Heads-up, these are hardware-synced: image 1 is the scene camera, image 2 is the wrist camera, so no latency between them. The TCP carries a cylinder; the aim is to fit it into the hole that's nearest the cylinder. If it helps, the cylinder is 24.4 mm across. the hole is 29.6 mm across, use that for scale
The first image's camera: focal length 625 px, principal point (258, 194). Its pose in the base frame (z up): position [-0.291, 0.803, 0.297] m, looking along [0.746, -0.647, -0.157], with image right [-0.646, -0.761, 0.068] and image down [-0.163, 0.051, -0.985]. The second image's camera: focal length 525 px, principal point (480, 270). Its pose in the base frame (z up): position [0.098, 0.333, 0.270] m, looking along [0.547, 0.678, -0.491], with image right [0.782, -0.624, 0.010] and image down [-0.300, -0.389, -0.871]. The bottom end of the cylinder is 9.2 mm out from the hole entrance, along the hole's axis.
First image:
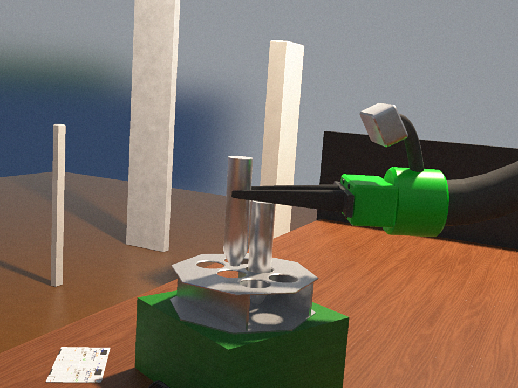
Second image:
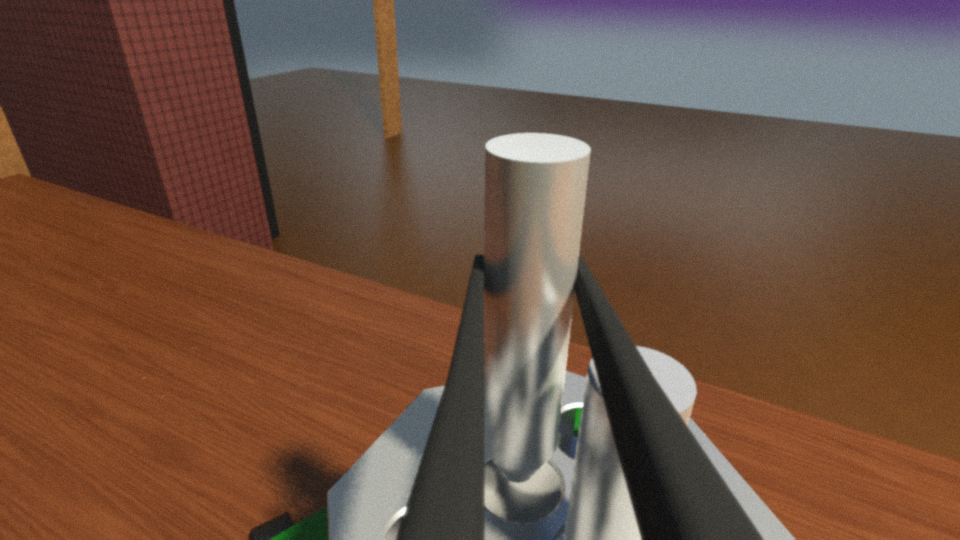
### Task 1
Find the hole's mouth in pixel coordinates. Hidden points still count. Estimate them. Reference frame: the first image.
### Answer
(231, 273)
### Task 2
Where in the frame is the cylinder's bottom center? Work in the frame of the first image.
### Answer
(234, 265)
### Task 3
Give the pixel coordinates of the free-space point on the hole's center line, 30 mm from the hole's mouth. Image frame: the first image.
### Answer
(233, 244)
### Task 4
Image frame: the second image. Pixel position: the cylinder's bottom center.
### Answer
(517, 469)
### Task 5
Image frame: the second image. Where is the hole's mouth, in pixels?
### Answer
(519, 482)
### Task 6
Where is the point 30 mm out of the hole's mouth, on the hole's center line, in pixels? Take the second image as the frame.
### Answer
(523, 418)
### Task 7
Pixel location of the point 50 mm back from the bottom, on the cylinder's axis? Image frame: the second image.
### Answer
(524, 349)
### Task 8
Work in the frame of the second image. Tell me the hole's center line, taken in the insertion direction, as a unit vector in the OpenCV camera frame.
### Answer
[-0.01, 0.87, 0.49]
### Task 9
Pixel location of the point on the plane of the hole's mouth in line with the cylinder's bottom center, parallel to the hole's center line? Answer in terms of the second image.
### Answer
(515, 487)
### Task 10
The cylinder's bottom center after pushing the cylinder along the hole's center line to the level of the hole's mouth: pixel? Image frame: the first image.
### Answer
(234, 273)
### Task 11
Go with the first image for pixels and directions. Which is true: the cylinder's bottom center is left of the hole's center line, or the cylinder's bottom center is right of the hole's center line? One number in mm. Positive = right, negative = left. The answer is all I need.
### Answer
2.3
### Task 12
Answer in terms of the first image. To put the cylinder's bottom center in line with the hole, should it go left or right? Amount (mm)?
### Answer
Left, 2.3 mm
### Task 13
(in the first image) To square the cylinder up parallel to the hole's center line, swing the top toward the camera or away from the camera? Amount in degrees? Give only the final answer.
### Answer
0°
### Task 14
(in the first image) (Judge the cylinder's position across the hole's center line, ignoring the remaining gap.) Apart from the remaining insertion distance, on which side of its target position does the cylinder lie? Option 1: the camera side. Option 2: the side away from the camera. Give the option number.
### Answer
1
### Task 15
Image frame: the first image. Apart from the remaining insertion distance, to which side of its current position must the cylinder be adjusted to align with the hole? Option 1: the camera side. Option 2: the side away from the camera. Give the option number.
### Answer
2
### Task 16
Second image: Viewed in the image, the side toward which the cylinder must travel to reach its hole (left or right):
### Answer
Right
